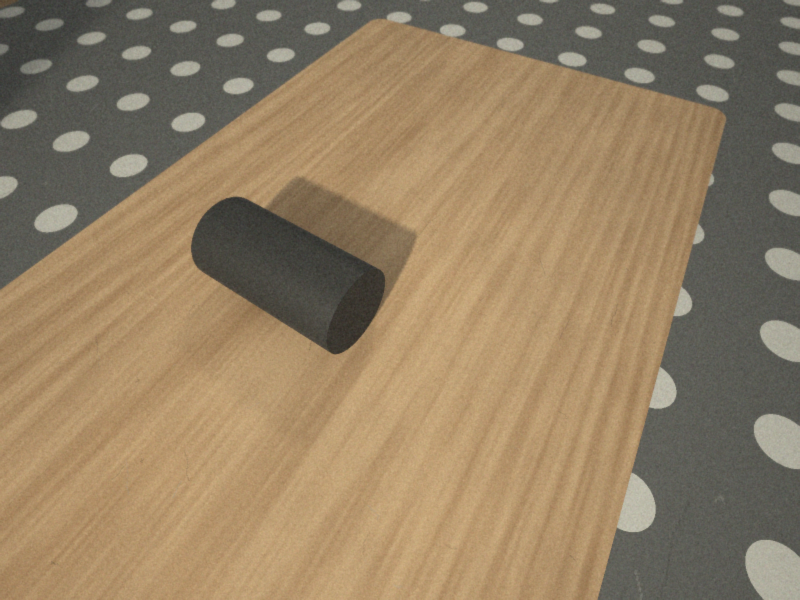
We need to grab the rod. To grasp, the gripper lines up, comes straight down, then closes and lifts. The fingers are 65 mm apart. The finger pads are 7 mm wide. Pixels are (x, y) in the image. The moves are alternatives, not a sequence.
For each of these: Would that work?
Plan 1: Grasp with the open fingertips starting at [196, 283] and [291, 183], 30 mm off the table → No.
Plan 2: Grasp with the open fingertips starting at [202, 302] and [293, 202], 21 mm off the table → Yes.
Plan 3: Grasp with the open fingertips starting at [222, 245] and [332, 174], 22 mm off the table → No.
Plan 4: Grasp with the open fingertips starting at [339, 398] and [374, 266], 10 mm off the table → No.
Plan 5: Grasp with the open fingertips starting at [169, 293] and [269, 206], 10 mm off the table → No.
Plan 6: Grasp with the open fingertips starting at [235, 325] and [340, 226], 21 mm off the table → Yes.
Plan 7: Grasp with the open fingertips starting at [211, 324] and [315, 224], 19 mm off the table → Yes.
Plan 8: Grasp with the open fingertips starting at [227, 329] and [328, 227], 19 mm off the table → Yes.
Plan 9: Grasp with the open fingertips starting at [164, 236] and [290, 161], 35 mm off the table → No.
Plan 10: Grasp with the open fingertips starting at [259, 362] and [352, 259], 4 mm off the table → Yes.
